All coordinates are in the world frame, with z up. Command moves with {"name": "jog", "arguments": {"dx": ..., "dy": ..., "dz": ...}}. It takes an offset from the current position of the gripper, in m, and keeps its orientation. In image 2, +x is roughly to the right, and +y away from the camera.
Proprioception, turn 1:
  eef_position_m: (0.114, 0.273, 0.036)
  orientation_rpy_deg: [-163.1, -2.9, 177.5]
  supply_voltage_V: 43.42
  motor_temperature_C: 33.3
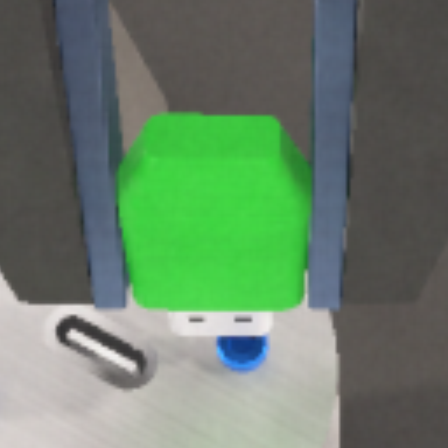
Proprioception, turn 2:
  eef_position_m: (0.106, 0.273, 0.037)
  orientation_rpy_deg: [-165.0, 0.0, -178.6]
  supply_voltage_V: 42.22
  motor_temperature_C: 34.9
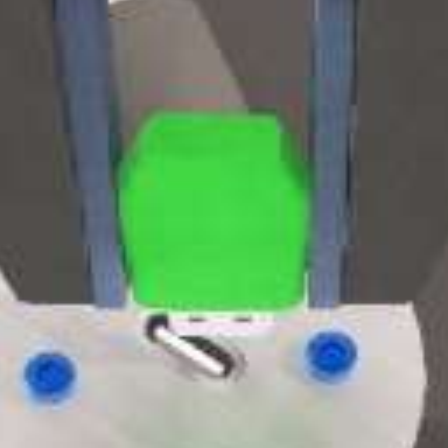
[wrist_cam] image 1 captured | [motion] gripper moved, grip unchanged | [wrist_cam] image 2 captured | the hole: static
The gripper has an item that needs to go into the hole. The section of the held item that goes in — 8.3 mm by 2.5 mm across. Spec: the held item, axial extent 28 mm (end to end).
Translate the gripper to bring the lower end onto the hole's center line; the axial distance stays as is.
{"name": "jog", "arguments": {"dx": -0.003, "dy": 0.000, "dz": 0.000}}
